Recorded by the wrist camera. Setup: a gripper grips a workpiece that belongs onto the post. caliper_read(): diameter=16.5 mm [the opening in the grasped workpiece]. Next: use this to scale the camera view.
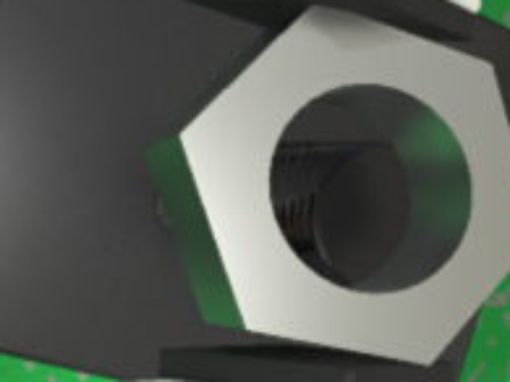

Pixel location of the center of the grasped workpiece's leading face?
(321, 197)

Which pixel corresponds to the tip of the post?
(389, 221)

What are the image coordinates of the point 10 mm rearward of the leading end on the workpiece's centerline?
(360, 191)

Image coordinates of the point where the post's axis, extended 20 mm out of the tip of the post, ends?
(481, 234)

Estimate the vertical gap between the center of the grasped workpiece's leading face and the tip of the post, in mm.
10.7 mm

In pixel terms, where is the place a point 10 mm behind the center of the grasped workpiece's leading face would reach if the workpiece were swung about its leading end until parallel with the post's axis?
(365, 202)

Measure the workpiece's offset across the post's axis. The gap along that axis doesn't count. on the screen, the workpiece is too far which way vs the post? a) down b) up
b

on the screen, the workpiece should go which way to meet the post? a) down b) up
a

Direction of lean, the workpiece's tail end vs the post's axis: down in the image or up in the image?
up

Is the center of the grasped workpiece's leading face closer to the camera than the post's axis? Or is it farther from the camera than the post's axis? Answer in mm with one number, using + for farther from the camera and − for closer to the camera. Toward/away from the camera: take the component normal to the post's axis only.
-11.1

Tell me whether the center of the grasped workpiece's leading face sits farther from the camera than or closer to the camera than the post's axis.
closer

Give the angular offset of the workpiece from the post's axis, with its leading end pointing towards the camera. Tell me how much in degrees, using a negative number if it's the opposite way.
-3

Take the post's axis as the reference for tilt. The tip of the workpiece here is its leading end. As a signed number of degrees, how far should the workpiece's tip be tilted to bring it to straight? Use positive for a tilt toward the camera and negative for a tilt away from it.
+3°

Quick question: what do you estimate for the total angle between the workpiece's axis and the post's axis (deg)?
5 deg
